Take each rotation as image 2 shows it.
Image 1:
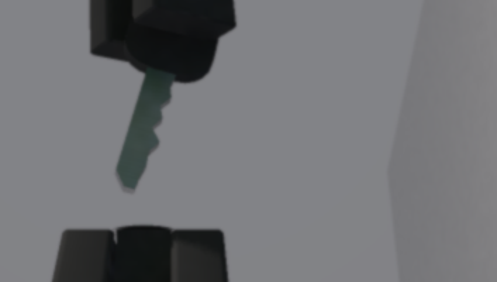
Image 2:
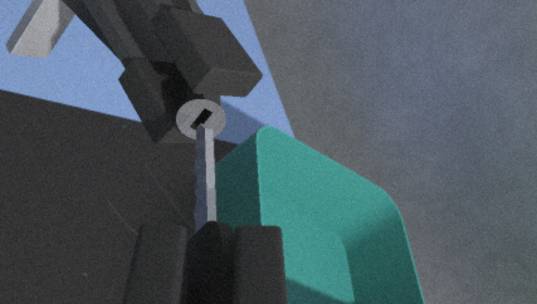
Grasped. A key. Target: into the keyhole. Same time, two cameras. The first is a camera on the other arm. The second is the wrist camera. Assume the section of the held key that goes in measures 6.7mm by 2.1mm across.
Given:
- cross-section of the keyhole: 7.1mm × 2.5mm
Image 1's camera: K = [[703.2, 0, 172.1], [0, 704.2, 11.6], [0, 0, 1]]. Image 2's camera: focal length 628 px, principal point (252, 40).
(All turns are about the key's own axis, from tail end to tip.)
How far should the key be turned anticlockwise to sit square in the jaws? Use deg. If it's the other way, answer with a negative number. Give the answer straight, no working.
+28.3
